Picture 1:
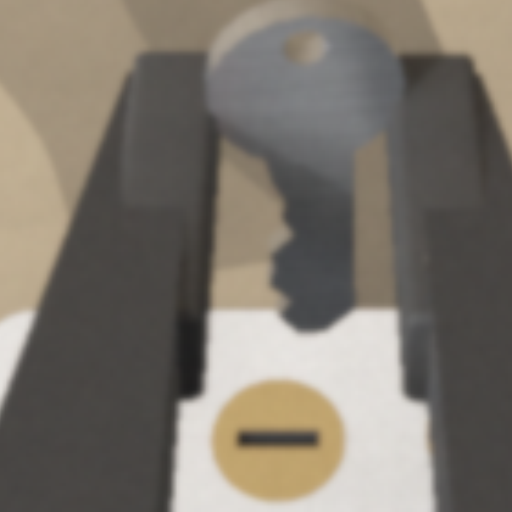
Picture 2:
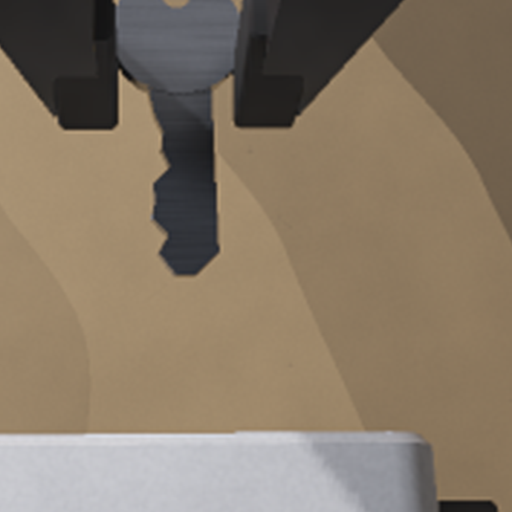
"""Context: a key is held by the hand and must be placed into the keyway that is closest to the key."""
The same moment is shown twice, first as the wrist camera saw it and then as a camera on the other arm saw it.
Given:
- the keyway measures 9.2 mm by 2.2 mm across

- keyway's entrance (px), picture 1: [278, 438]
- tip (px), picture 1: [311, 326]
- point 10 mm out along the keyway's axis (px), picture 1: [277, 377]
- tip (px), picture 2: [185, 276]
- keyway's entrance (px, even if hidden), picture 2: [159, 446]
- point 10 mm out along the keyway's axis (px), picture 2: [157, 366]
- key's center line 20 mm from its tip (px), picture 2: [179, 130]
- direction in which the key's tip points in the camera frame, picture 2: [0.02, 0.95, -0.32]
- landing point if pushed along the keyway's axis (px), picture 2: [189, 443]
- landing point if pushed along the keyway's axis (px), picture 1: [312, 461]
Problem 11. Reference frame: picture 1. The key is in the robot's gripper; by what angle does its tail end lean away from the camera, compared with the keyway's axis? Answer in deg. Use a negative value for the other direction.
-1
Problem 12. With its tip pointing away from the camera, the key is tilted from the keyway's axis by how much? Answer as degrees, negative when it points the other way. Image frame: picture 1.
1
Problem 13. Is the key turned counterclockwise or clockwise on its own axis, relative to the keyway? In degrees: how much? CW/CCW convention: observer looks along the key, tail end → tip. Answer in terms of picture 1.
6 degrees counterclockwise
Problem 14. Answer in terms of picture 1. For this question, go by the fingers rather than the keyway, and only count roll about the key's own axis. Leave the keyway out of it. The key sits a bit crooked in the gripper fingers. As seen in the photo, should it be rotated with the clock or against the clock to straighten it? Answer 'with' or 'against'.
with
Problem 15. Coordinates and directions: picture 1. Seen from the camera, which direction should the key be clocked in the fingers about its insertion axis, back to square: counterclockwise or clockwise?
clockwise
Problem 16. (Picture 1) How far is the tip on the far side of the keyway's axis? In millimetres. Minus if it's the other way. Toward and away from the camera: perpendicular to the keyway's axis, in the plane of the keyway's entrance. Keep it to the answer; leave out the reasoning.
-2.7
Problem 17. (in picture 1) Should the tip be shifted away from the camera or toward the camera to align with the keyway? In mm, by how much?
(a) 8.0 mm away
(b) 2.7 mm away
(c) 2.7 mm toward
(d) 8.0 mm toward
b
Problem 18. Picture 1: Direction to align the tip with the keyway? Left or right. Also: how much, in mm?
3.7 mm left
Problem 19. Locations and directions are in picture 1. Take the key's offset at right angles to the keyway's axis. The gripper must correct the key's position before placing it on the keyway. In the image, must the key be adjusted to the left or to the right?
To the left
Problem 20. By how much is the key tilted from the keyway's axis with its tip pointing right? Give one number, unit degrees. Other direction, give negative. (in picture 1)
1
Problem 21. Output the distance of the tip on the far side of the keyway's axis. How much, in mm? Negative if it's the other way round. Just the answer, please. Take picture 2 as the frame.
-2.6
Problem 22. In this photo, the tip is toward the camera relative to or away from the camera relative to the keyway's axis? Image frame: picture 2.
toward
